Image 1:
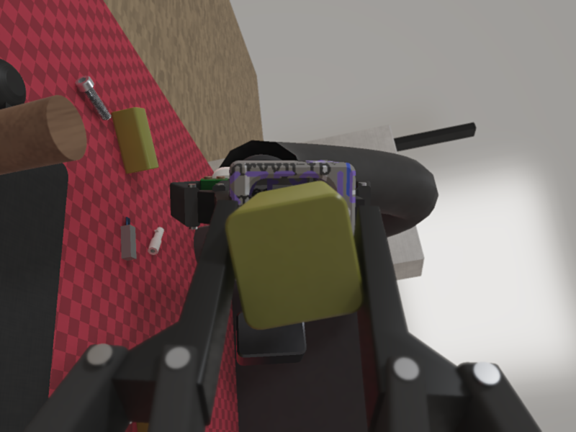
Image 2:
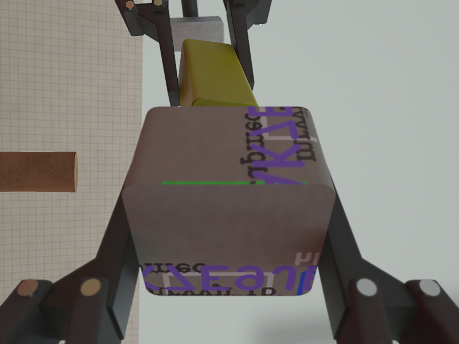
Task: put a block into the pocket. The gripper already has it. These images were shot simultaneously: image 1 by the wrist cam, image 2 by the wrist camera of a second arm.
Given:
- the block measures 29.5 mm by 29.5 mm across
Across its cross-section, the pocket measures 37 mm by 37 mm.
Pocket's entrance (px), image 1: (291, 220)
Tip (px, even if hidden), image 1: (296, 224)
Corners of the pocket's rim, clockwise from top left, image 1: (248, 178), (333, 178), (332, 260), (249, 263)
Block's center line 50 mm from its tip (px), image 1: (295, 249)
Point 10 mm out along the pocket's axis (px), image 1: (294, 224)
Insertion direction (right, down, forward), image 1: [-0.13, -0.13, 0.98]
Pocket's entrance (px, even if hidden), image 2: (225, 166)
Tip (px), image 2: (221, 130)
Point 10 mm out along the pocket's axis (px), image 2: (225, 150)
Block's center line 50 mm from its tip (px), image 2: (208, 79)
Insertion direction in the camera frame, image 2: [0.00, 0.65, -0.76]
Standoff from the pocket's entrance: 27.8 mm
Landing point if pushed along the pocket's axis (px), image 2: (220, 172)
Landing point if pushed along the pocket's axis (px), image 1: (287, 214)
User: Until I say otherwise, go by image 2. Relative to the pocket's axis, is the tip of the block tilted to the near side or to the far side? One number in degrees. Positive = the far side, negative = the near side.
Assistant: -2
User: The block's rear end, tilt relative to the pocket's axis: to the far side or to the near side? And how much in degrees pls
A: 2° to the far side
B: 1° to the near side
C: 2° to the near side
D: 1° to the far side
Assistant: A
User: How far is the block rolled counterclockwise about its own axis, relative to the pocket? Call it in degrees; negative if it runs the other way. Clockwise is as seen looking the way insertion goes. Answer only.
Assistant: 11
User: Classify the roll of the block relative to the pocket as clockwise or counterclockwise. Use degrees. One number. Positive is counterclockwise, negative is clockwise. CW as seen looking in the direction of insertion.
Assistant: 11
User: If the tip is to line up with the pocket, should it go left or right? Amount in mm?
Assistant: Right, 1.9 mm
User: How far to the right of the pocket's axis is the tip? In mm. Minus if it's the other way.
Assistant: -1.9
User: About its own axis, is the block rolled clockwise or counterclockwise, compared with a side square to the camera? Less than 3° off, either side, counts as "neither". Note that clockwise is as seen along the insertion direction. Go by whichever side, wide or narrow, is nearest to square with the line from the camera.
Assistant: Counterclockwise
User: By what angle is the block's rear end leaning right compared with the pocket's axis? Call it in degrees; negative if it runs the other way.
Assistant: -9
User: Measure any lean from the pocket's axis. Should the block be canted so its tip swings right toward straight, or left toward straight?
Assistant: Left
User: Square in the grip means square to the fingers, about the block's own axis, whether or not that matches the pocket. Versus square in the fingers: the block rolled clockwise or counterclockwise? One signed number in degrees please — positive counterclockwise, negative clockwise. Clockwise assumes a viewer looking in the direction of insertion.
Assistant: 13
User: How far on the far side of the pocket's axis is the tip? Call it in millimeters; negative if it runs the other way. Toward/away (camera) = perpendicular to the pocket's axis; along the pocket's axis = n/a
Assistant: 2.8
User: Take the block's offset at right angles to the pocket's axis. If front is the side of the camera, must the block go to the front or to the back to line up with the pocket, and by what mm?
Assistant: To the front, 2.8 mm.
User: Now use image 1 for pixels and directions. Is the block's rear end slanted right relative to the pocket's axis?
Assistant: No
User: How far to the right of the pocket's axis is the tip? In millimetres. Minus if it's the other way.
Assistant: -1.9
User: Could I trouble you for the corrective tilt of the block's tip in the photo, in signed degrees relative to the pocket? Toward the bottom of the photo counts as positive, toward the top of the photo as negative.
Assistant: -2°
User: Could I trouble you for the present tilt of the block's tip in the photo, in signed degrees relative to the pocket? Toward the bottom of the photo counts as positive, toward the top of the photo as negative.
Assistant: +2°
